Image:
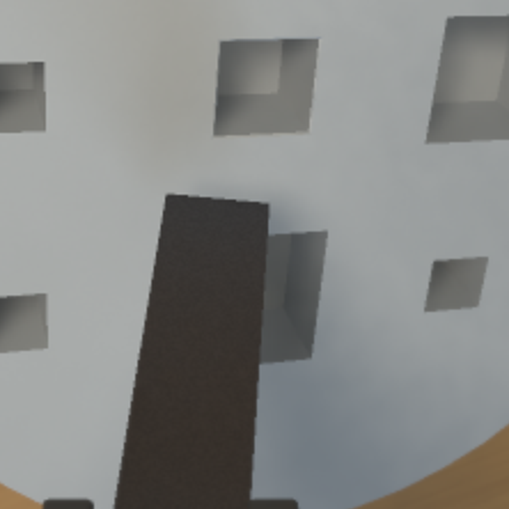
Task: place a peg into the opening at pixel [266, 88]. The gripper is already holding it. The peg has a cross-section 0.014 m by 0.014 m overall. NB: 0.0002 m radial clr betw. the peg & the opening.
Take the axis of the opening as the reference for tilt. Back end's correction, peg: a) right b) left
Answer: a
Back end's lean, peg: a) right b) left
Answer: b
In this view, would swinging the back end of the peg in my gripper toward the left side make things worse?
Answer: Yes
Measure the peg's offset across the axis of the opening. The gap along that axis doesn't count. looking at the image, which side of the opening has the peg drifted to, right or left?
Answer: left
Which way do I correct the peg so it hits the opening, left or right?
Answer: right
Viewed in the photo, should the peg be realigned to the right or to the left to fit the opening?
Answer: Right
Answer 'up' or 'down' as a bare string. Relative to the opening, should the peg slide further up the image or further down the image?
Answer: up
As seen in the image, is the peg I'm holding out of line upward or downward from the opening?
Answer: downward
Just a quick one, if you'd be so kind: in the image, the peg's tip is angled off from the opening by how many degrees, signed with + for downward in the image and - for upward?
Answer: -15°
